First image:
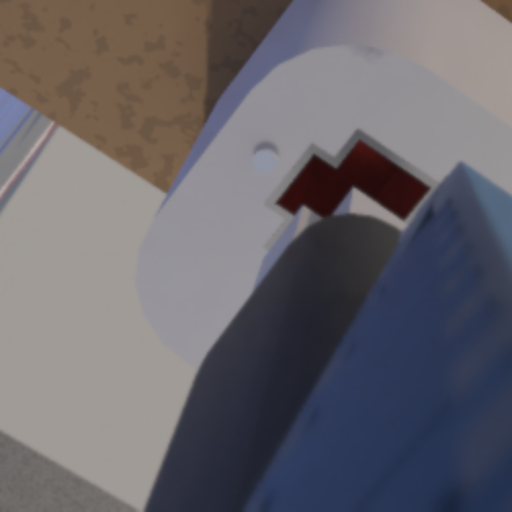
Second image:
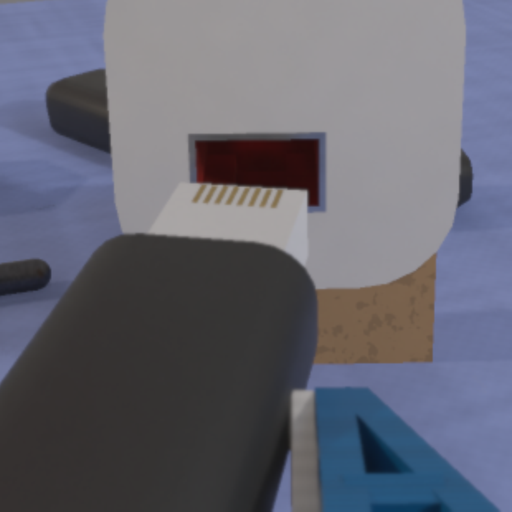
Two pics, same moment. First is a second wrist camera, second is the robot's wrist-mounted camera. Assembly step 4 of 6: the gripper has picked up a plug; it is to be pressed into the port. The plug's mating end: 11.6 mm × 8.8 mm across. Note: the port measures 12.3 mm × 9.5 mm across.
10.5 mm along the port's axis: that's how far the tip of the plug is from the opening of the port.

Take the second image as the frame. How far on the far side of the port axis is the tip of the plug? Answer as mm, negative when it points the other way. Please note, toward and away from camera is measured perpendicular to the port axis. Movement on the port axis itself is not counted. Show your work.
The second image: tip at (244, 218), port at (258, 173)
The first image: tip at (343, 271), port at (352, 216)
Let g be the gap along the axis, d the offset away from the second image's camera, and s the offset to the right in the second image
s ≈ -1.0 mm
In the second image it looks 4.1 mm out along the axis: 0.38 g + 0.93 d + 0.01 s = 4.1
In the first image it looks 4.1 mm out along the axis: 0.47 g - 0.41 d + 0.78 s = 4.1
Solving: g = 10.5 mm, d = 0.1 mm
Final answer: +0.1

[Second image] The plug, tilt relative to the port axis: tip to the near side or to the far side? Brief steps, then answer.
Tip at (244, 218)
30 mm back along its center line: (143, 430)
If it were straight, that would be at (230, 414)
The difference has a component of 25.8 px to the far side
At about 13.24 px/mm, that's 25.8 / 13.24 = 1.9 mm
Its rear end leans asin(1.9 / 30) = 4° that way, so its tip points to the near side
Final answer: near side

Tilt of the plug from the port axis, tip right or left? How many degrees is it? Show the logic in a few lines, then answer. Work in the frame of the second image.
Tip at (244, 218)
30 mm back along its center line: (143, 430)
If it were straight, that would be at (230, 414)
The difference has a component of 85.9 px left
At about 15.61 px/mm, that's 85.9 / 15.61 = 5.5 mm
Its rear end leans asin(5.5 / 30) = 11° that way, so its tip points right
Final answer: 11° right

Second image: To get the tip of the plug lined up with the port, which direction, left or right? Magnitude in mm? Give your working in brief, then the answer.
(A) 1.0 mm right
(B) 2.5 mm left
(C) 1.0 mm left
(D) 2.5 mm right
Tip at (244, 218), port at (258, 173)
Gap along the axis ≈ 10.5 mm
Pushed straight in, it lands at (247, 174)
Its miss has a component of 10.0 px left
Scale that way ≈ 10.02 px/mm
Offset = 10.0 / 10.02 = 1.0 mm
Final answer: A

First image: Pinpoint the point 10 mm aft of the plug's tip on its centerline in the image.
(336, 321)

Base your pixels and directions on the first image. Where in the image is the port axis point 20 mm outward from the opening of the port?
(319, 352)

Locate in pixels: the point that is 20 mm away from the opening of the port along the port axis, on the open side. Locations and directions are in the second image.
(253, 265)

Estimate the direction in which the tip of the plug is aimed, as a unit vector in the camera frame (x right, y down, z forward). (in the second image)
[0.17, -0.37, 0.91]

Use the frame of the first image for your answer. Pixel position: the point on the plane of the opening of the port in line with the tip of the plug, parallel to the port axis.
(358, 207)
